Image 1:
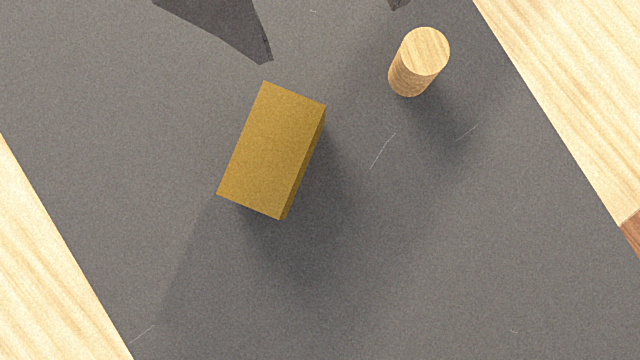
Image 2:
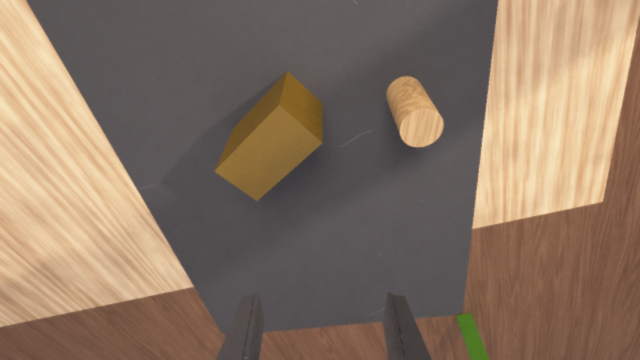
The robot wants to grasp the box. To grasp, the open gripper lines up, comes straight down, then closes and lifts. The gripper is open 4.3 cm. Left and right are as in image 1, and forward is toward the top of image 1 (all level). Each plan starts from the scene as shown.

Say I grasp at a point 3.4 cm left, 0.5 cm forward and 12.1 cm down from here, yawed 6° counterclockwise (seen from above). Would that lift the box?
No

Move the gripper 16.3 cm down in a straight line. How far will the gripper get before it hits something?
About 13.1 cm

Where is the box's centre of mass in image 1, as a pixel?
(275, 155)

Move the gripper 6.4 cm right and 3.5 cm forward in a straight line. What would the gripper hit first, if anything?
Nothing
